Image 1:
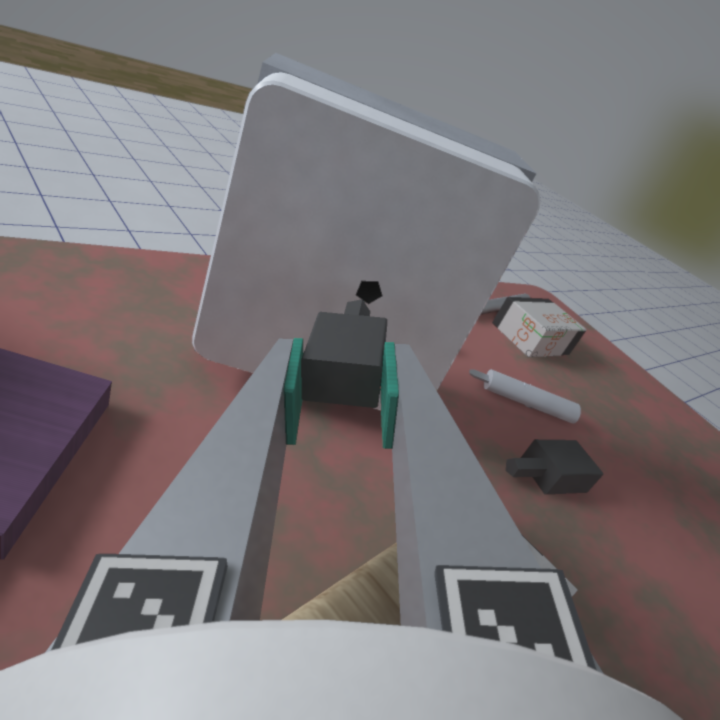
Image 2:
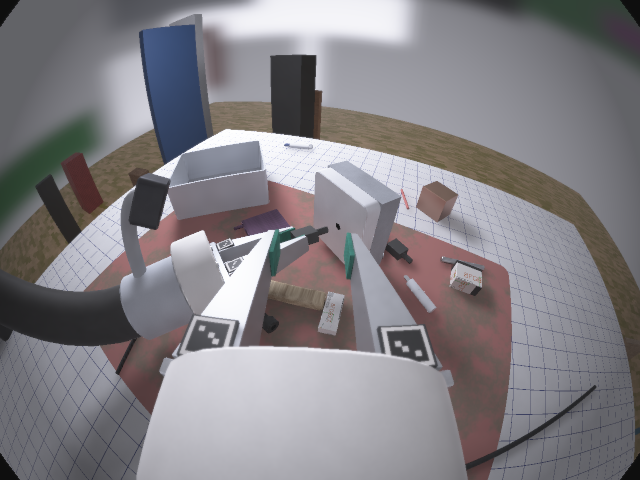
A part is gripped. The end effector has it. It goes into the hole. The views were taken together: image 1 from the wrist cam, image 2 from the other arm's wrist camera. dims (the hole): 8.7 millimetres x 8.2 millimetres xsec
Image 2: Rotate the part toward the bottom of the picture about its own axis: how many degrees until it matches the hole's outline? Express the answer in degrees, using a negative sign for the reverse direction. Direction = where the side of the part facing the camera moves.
17

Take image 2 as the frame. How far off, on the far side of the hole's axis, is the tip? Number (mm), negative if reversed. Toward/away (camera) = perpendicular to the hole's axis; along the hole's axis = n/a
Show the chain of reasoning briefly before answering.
Image 2: tip at [327, 229], hole at [338, 226]
Image 1: tip at [357, 309], hole at [369, 291]
Let g be the gap along the axis, d the offset away from image 2's camera, and s the offset downward in image 2
s ≈ -1.9 mm
In image 2 it looks 11.7 mm out along the axis: 0.87 g + 0.5 d = 11.7
In image 1 it looks -3.5 mm across the axis (right is positive): -0.9 d + 0.44 s = -3.5
Solving: g = 11.7 mm, d = 3.0 mm
Answer: 3.0

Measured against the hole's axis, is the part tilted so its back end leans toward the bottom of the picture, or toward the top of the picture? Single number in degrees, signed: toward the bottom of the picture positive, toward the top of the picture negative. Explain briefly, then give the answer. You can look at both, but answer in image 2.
Tip at [327, 229]
20 mm back along its center line: [310, 234]
If it were straight, that would be at [311, 235]
The difference has a component of 1.5 px toward the top of the picture
At about 0.98 px/mm, that's 1.5 / 0.98 = 1.5 mm
Its back end leans asin(1.5 / 20) = 4° that way, so its tip points toward the bottom of the picture
Answer: -4

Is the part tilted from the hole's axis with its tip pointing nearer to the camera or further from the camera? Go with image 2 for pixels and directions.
nearer
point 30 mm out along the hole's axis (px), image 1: [370, 343]
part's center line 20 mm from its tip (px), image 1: [349, 344]
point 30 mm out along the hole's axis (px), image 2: [314, 236]
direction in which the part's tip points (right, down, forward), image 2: [0.89, -0.30, 0.35]
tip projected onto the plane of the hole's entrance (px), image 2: [336, 225]
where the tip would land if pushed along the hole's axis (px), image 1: [357, 291]
